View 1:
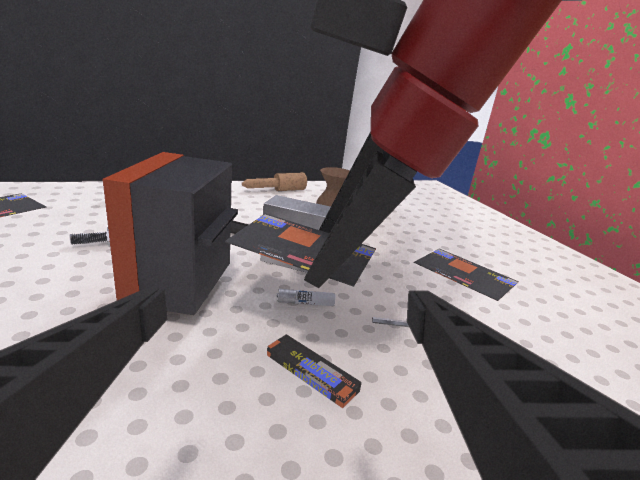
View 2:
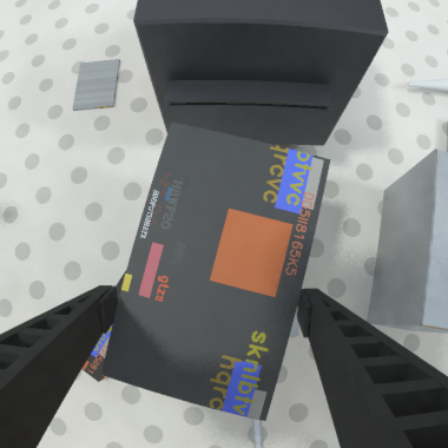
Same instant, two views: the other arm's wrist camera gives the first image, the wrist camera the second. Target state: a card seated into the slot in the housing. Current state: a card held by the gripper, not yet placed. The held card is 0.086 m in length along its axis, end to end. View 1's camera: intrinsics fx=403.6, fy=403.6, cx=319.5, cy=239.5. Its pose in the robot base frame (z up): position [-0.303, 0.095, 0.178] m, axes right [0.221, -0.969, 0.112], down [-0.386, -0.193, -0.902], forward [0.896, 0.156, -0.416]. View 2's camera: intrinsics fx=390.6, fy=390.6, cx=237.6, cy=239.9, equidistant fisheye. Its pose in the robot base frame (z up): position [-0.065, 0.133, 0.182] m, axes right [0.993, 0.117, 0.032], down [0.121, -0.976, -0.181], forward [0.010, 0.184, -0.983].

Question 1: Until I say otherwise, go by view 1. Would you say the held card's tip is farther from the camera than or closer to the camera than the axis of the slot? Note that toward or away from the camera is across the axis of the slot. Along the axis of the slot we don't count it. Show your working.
View 1: tip at (246, 226), slot at (225, 226)
View 2: tip at (250, 139), slot at (249, 104)
Let g be the gap along the axis, d the offset away from view 1's camera, and s the offset downward in view 1
s ≈ -1.8 mm
In view 1 it looks 13.6 mm out along the axis: 0.96 g + 0.28 d = 13.6
In view 2 it looks 0.1 mm across the axis (right is positive): 0.88 d - 0.47 s = 0.1
Solving: g = 14.4 mm, d = -0.8 mm
=> Closer
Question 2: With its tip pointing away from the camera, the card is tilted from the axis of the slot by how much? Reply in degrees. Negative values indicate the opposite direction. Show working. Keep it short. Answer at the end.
If it were straight, the card would be seen about 77° from end-on
It's seen about 65° from end-on
Its tail end leans 77 - 65 = 12° closer to the camera, so its tip points farther from the camera
=> +12
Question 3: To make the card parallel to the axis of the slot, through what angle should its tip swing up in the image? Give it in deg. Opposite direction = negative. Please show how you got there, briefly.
Tip at (246, 226)
50 mm back along its center line: (313, 248)
If it were straight, that would be at (318, 237)
The difference has a component of 11.8 px down in the image
At about 1.5 px/mm, that's 11.8 / 1.5 = 7.9 mm
Its tail end leans asin(7.9 / 50) = 9° that way, so its tip points up in the image
=> -9
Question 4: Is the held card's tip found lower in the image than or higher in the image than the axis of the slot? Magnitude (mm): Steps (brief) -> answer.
Tip at (246, 226), slot at (225, 226)
Gap along the axis ≈ 14.4 mm
Pushed straight in, it lands at (226, 223)
Its miss has a component of 2.7 px up in the image
Scale that way ≈ 1.46 px/mm
Offset = 2.7 / 1.46 = 1.8 mm
=> Higher, 1.8 mm
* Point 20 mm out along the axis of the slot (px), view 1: (254, 230)
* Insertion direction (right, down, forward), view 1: [-0.99, -0.15, 0.05]
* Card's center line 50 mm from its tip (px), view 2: (209, 289)
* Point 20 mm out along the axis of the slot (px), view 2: (249, 157)
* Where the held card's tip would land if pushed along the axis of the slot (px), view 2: (249, 101)
